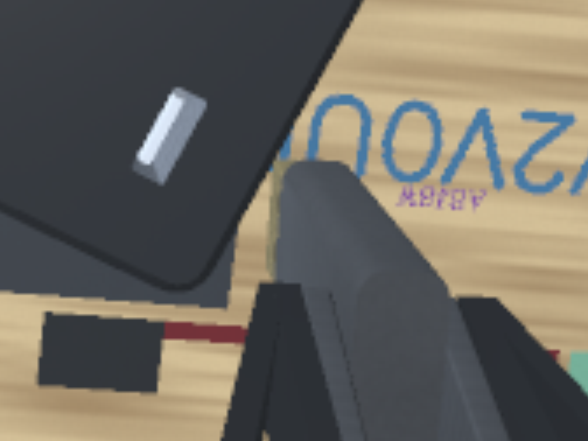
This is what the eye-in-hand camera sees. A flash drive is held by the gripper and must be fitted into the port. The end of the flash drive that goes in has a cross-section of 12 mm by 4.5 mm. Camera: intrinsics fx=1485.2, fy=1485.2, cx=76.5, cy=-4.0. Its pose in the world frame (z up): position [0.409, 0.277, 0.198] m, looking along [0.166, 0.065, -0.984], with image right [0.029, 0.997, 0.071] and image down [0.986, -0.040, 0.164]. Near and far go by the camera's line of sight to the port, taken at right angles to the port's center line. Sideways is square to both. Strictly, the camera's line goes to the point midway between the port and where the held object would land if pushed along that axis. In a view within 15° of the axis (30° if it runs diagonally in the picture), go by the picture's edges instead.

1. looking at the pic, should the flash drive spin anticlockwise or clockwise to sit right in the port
clockwise
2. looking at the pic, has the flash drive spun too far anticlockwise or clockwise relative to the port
anticlockwise
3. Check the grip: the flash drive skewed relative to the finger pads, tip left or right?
Left
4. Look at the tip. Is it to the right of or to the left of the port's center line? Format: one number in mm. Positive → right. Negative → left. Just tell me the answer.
7.3
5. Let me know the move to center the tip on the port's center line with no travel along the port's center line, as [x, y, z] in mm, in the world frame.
[-0.1, -8.4, 0.0]
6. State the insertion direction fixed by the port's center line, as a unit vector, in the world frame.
[0.00, 0.00, -1.00]
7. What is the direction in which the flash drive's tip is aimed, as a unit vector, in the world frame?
[0.01, 0.03, -1.00]
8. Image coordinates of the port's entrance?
[169, 135]
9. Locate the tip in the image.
[289, 214]
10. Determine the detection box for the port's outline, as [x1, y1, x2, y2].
[130, 85, 208, 185]
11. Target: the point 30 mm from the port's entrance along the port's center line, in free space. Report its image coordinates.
[205, 206]
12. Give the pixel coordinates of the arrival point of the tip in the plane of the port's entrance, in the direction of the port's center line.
[234, 133]
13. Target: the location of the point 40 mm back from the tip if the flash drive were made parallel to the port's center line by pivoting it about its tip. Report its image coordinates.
[396, 369]
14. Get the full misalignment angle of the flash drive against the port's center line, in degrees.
2°
